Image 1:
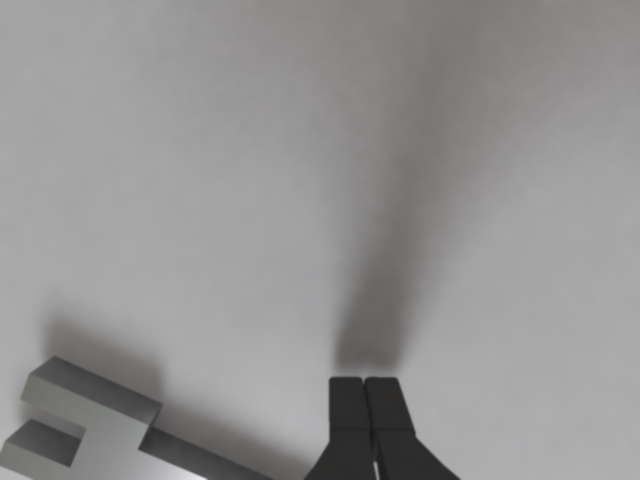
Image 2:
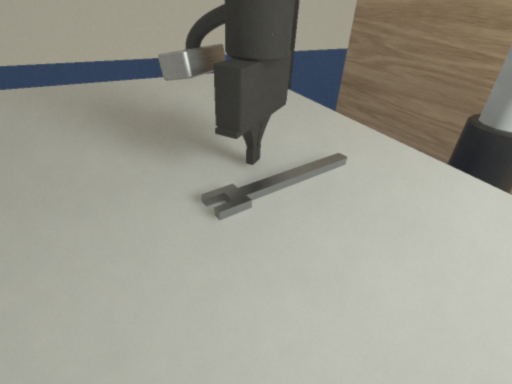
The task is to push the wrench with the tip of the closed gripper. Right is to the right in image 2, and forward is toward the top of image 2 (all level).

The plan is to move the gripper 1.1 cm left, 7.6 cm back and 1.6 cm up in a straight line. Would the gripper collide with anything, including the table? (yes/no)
no
